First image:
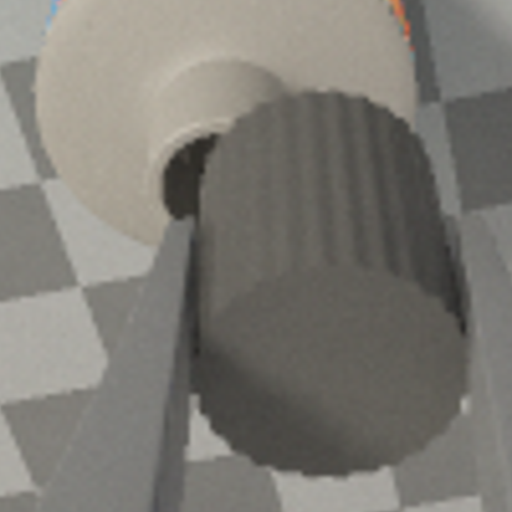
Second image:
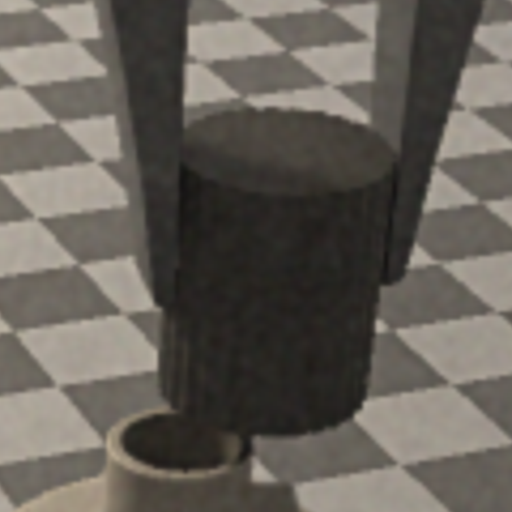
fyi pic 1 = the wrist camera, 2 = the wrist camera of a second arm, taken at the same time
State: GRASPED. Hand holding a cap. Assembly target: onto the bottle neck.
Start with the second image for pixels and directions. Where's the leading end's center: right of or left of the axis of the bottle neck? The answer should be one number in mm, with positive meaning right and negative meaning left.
9.2

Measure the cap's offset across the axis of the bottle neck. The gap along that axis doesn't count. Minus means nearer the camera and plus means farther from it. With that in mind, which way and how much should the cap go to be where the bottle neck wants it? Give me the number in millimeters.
-5.7 mm

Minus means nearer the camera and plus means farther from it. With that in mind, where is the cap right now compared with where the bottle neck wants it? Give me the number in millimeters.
+5.7 mm

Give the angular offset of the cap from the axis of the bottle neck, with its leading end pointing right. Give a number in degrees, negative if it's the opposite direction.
0
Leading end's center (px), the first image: x=318, y=190
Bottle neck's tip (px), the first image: x=224, y=188
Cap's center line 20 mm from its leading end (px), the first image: x=326, y=303
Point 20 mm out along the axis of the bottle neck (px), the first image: x=221, y=296
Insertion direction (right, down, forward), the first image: [-0.04, -0.53, 0.85]
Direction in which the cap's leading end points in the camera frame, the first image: [-0.04, -0.53, 0.85]
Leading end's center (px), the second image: x=261, y=386
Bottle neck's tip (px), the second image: x=180, y=441
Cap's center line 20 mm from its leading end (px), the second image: x=275, y=236
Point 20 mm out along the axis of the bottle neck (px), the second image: x=191, y=293
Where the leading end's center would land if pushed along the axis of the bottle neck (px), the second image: x=257, y=424
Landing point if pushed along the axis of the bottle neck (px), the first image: x=316, y=164
